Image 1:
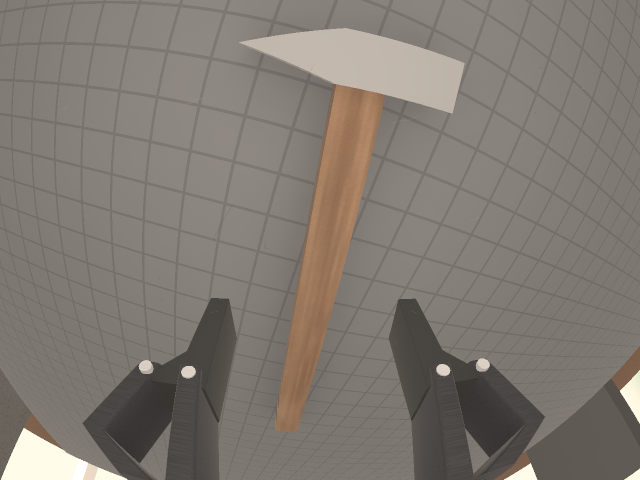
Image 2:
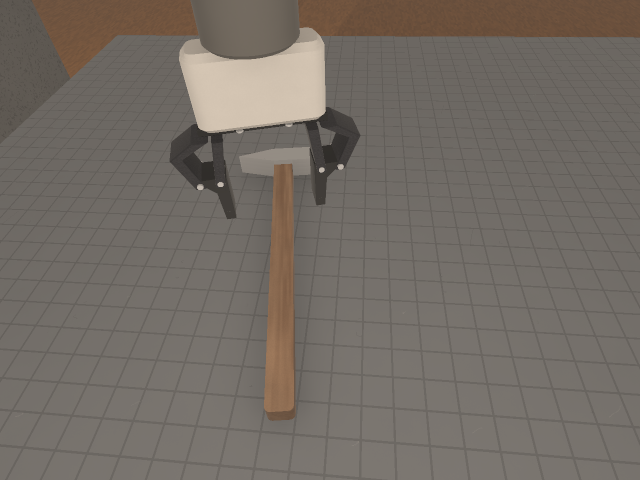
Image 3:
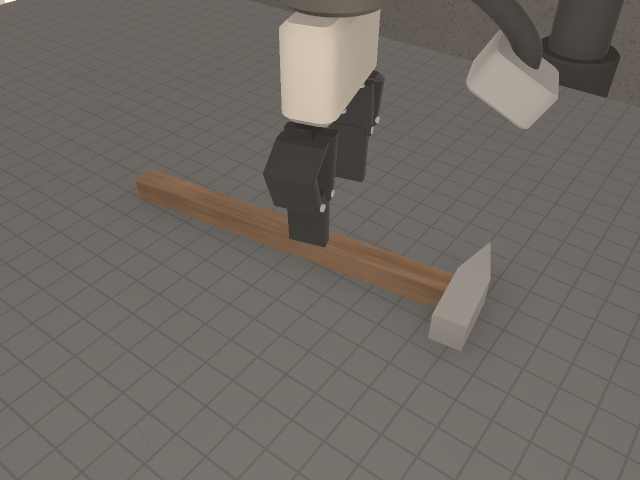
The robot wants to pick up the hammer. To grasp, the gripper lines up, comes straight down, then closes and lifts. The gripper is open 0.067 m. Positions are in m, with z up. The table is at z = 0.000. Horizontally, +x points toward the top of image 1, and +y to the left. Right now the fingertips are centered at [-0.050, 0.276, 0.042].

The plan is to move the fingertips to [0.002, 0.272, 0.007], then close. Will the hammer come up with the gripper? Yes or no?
Yes

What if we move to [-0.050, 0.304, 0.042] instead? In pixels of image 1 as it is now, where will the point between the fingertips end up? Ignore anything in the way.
[248, 322]
